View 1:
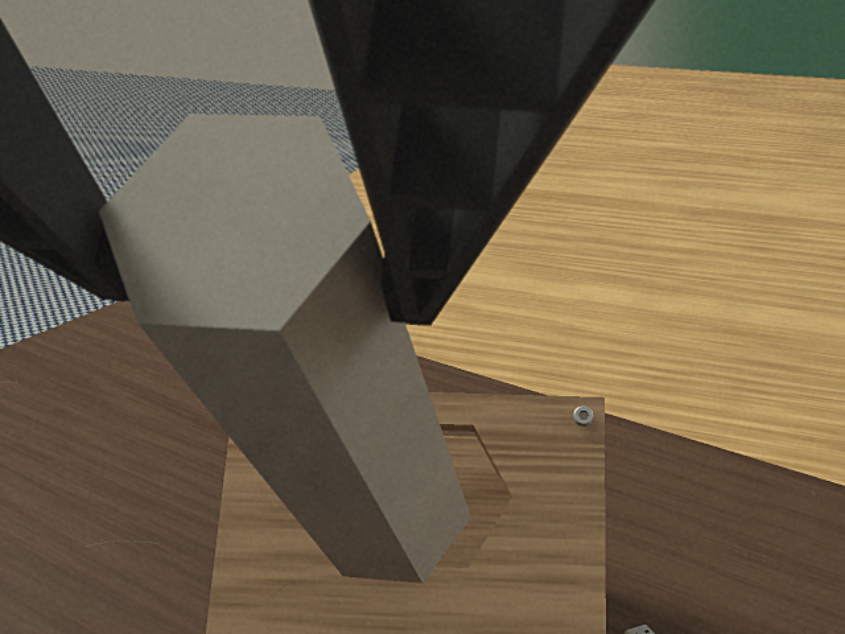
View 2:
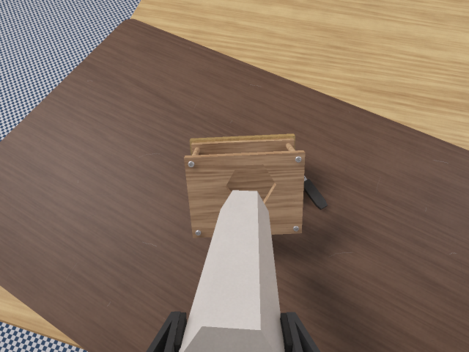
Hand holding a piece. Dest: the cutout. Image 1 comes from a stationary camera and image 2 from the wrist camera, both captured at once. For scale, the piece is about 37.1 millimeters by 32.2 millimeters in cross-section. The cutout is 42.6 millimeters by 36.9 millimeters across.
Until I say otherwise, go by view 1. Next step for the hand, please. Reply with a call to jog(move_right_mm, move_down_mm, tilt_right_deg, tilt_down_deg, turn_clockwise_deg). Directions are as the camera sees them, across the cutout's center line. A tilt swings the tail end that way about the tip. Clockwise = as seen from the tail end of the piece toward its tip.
jog(7.1, -9.7, 4, 5, -3)
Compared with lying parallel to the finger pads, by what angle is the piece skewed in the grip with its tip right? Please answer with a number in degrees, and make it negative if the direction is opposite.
4
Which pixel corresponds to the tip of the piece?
(391, 511)
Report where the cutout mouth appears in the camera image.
(428, 493)
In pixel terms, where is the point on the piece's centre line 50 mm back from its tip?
(351, 435)
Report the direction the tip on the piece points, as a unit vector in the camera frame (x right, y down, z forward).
[0.13, 0.44, 0.89]
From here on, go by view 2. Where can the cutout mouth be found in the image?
(250, 185)
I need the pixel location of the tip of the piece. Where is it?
(244, 210)
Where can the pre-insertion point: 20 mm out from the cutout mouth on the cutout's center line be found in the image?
(252, 195)
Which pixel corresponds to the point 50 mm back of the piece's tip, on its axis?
(241, 242)
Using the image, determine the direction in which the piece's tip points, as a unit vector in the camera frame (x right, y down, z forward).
[0.07, -0.28, 0.96]
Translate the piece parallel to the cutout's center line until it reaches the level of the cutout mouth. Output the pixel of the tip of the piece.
(243, 197)
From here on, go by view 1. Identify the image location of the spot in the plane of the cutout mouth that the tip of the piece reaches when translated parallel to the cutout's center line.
(400, 531)
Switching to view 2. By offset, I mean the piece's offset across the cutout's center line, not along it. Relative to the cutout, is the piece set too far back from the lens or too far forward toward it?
Too far back from the lens, 9.5 mm.
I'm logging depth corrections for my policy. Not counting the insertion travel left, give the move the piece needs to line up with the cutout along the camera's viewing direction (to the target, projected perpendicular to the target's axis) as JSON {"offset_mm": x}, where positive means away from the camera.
{"offset_mm": -9.5}
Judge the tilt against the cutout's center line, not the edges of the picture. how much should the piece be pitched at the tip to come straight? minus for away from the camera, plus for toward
+5°
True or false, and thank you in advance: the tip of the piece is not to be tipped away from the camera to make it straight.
True
